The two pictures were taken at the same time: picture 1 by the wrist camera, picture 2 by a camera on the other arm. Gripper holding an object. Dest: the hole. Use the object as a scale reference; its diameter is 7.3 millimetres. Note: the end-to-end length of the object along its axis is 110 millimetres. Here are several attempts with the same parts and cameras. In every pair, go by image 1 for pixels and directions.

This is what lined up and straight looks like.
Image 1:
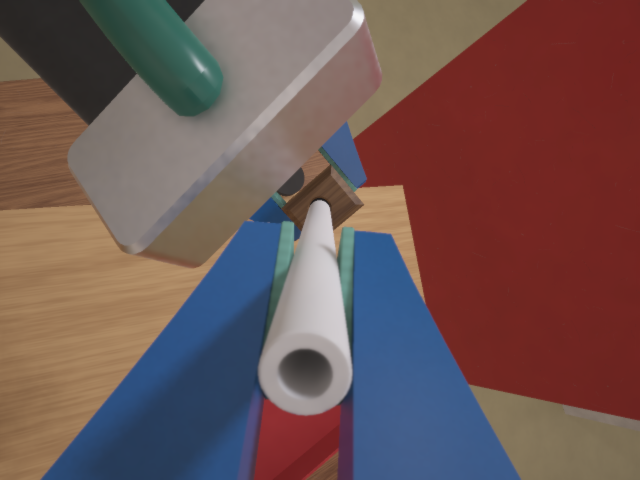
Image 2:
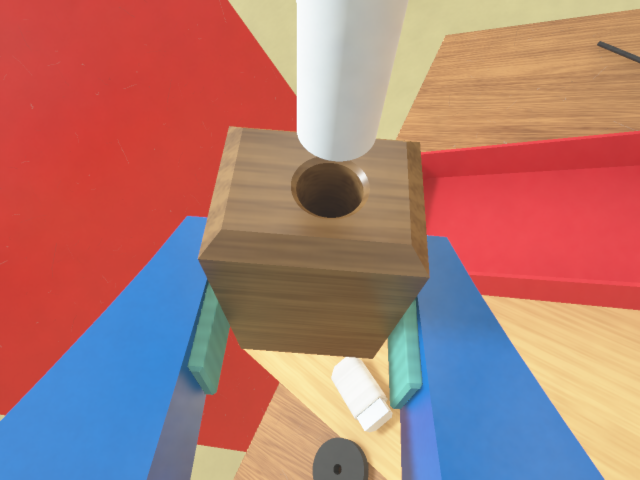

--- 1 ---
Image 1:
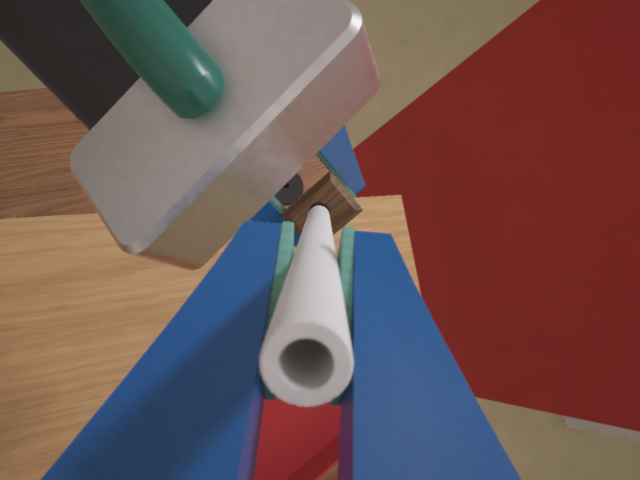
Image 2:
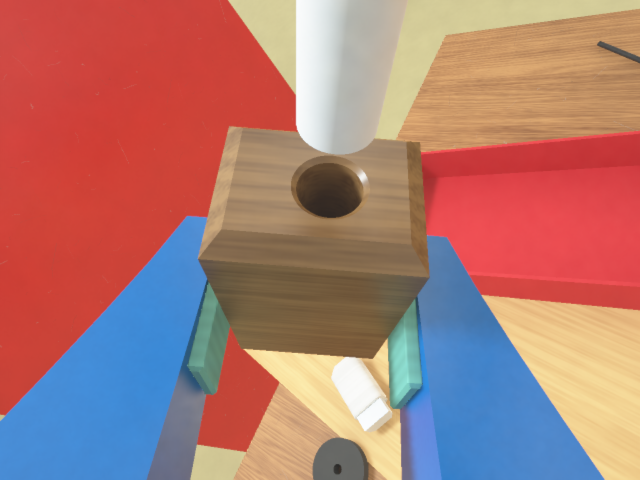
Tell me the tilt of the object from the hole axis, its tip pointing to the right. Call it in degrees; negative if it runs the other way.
0.0

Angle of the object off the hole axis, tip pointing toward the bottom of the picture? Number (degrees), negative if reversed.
-0.2

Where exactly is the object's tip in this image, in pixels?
(318, 216)

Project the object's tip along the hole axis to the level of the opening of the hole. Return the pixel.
(319, 213)

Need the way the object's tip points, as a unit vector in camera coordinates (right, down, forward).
[0.01, -0.16, 0.99]

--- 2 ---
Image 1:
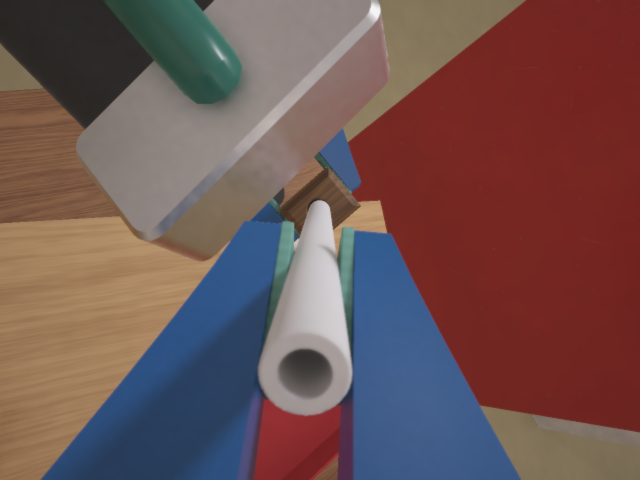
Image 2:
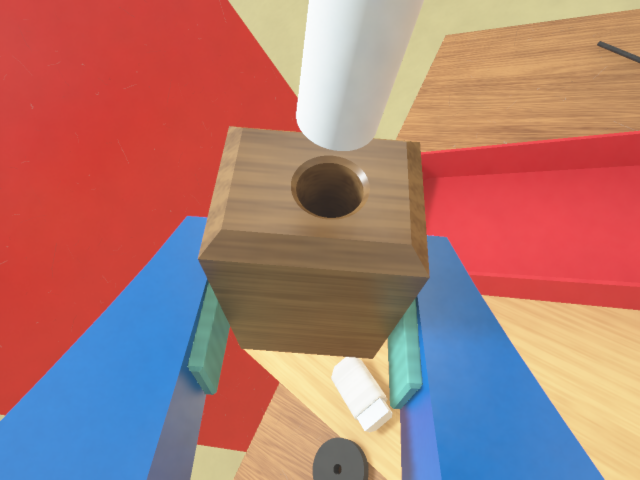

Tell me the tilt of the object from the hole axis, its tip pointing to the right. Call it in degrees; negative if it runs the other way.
4.0

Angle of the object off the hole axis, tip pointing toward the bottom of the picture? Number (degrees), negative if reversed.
-3.0

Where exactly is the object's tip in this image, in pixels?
(319, 211)

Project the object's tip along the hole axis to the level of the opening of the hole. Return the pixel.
(317, 209)

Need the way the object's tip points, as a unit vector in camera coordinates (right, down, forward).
[0.01, -0.18, 0.98]

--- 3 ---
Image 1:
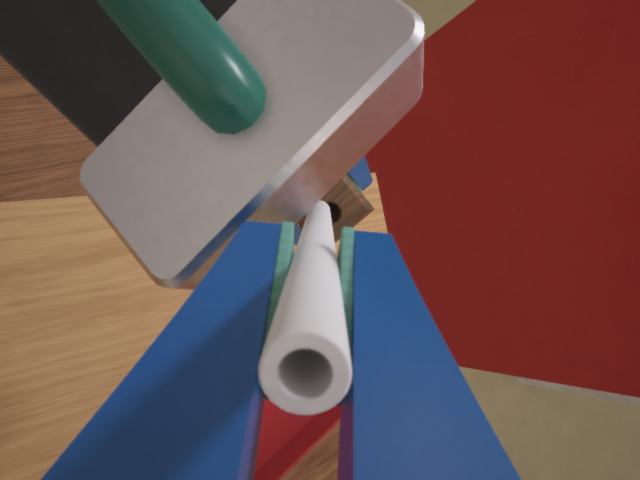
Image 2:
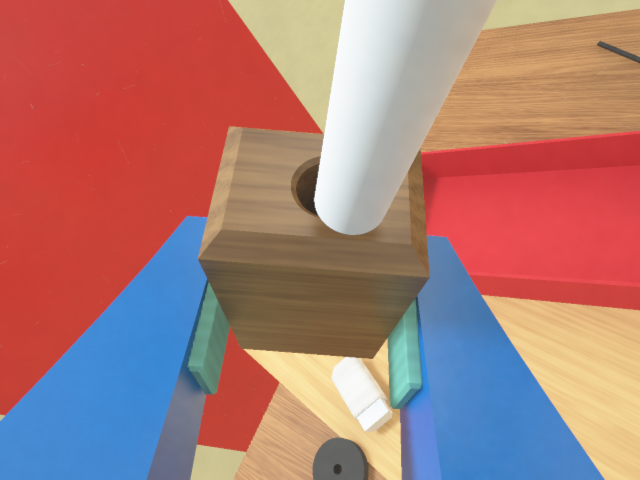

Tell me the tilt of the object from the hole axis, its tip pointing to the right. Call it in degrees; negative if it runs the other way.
5.8

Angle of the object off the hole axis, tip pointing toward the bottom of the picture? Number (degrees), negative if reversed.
2.6

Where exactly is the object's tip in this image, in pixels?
(319, 211)

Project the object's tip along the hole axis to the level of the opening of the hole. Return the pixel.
(318, 209)

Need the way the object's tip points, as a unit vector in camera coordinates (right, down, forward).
[0.01, -0.18, 0.98]
